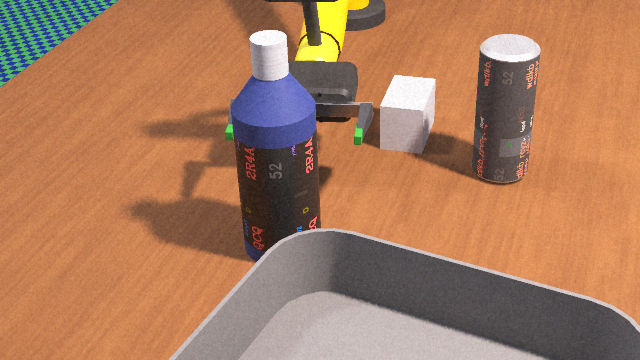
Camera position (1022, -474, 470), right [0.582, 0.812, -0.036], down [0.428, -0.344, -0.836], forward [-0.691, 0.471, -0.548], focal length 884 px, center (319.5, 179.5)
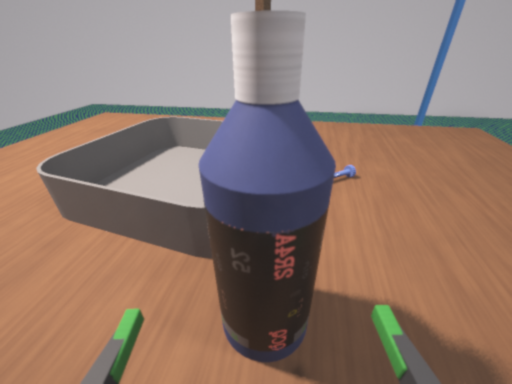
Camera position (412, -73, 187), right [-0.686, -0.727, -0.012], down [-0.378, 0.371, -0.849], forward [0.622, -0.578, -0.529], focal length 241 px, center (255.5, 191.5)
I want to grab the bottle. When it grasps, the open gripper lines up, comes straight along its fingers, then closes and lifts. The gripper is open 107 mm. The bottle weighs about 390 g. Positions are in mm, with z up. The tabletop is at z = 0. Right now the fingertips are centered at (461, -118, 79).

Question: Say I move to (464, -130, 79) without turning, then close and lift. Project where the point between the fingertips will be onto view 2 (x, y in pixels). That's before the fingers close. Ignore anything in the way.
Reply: (270, 293)

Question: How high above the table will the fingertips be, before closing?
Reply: 79 mm

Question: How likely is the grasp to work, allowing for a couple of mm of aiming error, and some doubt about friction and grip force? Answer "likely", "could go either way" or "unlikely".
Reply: unlikely

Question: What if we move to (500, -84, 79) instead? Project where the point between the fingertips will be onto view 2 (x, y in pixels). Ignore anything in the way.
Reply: (151, 302)
